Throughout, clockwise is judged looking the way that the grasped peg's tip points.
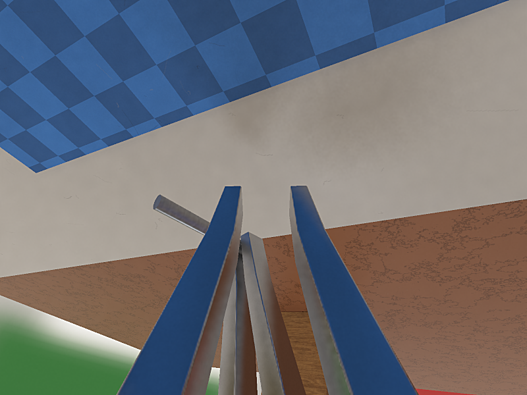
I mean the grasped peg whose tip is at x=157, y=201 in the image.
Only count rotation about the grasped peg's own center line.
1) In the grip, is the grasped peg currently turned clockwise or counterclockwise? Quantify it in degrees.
Counterclockwise, 13°
